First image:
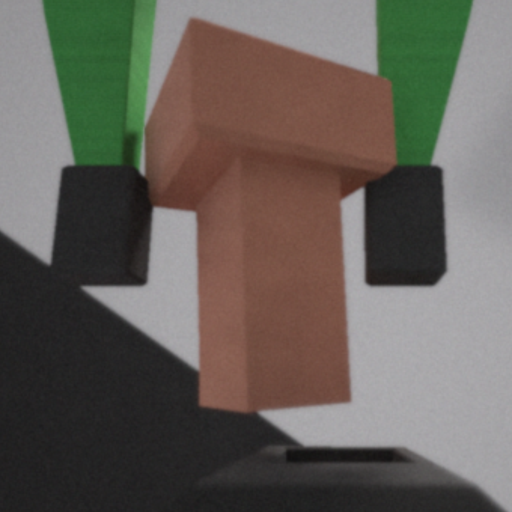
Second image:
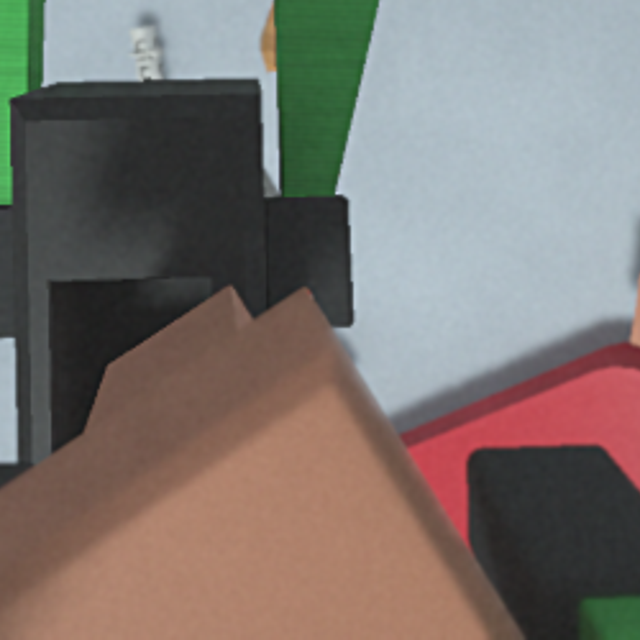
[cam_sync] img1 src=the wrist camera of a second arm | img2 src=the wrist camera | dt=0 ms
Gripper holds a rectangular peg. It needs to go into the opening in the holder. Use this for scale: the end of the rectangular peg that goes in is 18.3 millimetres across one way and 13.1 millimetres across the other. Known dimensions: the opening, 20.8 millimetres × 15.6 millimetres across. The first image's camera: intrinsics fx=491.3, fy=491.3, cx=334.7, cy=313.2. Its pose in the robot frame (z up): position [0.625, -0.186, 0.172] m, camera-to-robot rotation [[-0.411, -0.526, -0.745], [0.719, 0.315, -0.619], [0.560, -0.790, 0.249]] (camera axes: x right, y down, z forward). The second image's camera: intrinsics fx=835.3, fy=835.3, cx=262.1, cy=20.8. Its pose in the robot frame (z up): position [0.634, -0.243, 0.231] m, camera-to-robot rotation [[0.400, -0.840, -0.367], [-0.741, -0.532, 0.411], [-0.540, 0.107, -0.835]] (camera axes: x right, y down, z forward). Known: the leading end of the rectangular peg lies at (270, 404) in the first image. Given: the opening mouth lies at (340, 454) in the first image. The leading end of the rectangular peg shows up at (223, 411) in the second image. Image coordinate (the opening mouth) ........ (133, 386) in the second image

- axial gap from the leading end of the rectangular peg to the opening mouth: 6.2 mm
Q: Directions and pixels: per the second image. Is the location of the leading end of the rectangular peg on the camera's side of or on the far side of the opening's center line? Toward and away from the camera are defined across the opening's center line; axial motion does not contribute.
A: camera's side
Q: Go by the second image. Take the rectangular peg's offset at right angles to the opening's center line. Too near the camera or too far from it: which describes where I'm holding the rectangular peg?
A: Too near the camera.
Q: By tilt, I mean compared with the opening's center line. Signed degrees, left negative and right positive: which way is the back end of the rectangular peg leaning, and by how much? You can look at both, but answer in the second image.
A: +2°
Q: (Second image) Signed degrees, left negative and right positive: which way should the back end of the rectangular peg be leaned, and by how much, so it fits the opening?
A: -2°
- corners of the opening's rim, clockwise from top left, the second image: (50, 282), (211, 278), (215, 490), (55, 495)
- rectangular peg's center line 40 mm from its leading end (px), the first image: (259, 108)
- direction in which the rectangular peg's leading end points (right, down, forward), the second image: [-0.07, 0.08, 0.99]
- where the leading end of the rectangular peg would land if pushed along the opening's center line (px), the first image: (269, 454)
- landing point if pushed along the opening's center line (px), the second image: (224, 381)
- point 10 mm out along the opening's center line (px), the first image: (340, 374)
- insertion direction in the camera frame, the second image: [-0.02, 0.00, 1.00]
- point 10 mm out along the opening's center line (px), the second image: (117, 438)
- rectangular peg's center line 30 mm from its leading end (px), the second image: (235, 620)
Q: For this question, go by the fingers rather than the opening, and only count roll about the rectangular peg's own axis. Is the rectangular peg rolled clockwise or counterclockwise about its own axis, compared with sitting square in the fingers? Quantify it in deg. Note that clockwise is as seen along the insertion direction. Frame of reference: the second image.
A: counterclockwise, 31 degrees
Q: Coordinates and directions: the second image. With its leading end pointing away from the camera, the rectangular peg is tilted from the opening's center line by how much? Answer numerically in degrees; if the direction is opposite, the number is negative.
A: 5
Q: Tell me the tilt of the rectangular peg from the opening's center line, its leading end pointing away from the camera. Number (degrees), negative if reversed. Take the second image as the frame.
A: 5
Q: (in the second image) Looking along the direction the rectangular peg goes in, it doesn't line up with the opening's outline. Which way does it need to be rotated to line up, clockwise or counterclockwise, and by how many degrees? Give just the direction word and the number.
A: clockwise 31
